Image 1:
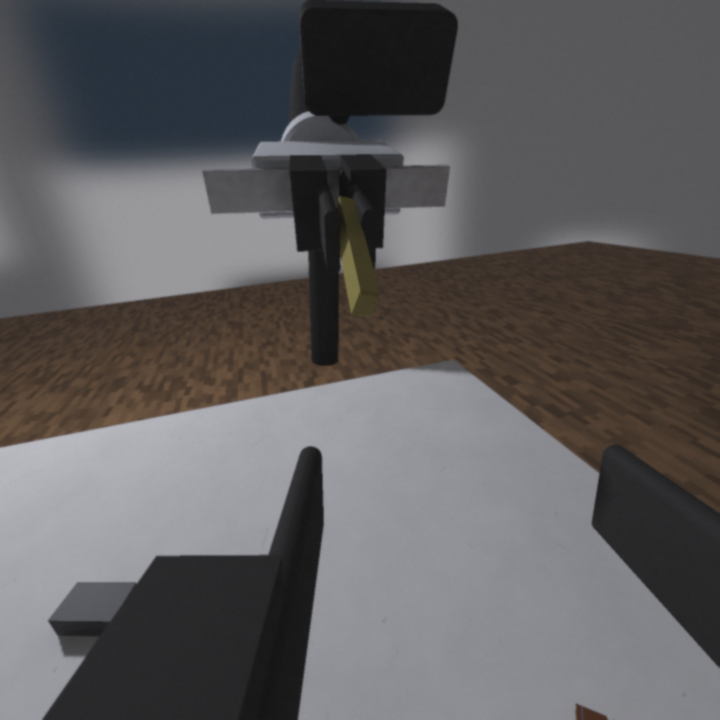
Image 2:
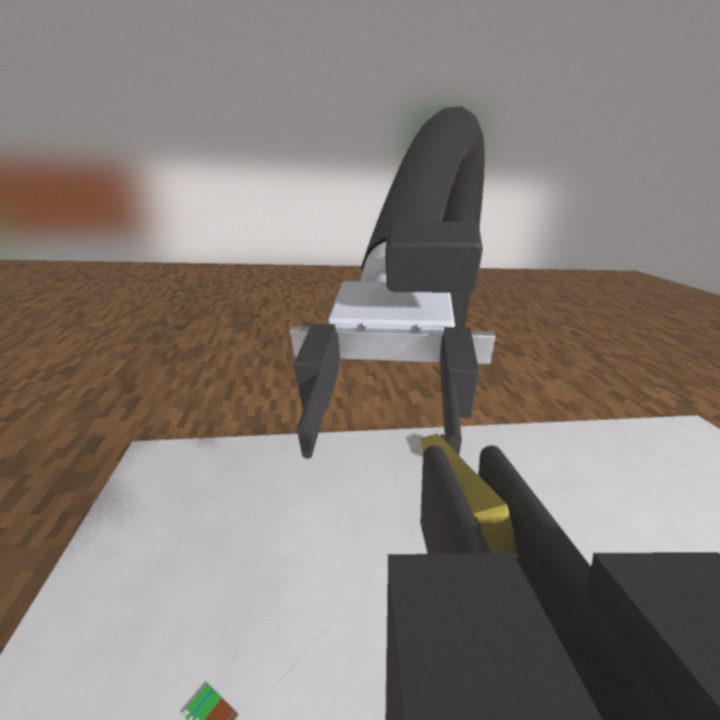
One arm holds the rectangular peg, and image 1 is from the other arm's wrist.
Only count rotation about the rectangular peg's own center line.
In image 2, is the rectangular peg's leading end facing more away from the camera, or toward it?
away
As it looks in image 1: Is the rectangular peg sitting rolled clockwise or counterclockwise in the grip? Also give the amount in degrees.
clockwise, 15°
